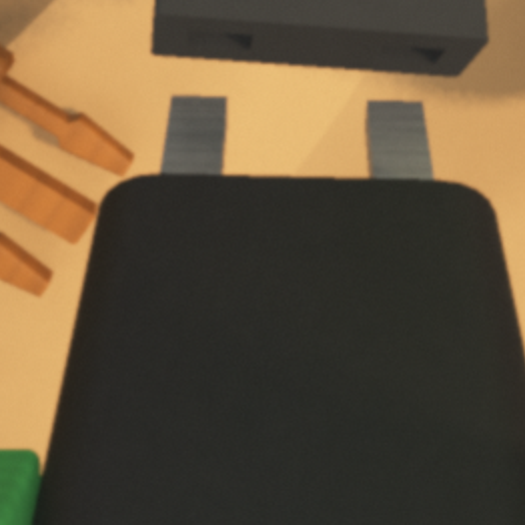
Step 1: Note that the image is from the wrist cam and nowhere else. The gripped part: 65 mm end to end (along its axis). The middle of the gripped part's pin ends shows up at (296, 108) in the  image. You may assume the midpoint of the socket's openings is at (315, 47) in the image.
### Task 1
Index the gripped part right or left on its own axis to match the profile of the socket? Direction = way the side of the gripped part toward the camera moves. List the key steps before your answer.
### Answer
Across its leading end, its midline runs from (172, 105) to (420, 111)
Matched to the socket, that would run from (172, 93) to (418, 122)
So it's rolled about 7° left
=> right
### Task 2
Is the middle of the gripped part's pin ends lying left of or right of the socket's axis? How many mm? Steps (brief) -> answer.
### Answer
Leading end at (296, 108), socket at (315, 47)
Gap along the axis ≈ 6.1 mm
Pushed straight in, it lands at (297, 57)
Its miss has a component of 17.7 px left
Scale that way ≈ 8.67 px/mm
Offset = 17.7 / 8.67 = 2.0 mm
=> left, 2.0 mm
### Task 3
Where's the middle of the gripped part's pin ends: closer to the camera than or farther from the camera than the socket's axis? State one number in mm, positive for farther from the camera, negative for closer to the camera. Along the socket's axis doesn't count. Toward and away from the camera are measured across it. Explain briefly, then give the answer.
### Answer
Leading end at (296, 108), socket at (315, 47)
Gap along the axis ≈ 6.1 mm
Pushed straight in, it lands at (297, 57)
Its miss has a component of 10.0 px farther from the camera
Scale that way ≈ 3.09 px/mm
Offset = 10.0 / 3.09 = 3.2 mm
=> 3.2
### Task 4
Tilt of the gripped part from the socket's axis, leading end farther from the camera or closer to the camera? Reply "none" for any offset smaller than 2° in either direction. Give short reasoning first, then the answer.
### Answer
If it were straight, the gripped part would be seen about 72° from end-on
It's seen about 43° from end-on
Its back end leans 72 - 43 = 29° closer to the camera, so its leading end points farther from the camera
=> farther
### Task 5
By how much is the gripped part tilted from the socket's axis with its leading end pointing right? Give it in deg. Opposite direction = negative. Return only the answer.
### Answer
-1
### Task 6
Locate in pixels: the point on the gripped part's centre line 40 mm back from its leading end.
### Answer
(296, 447)
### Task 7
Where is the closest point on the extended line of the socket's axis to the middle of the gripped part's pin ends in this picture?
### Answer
(314, 99)
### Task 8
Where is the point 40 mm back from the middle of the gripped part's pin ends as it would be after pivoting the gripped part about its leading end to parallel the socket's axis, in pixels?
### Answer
(288, 512)
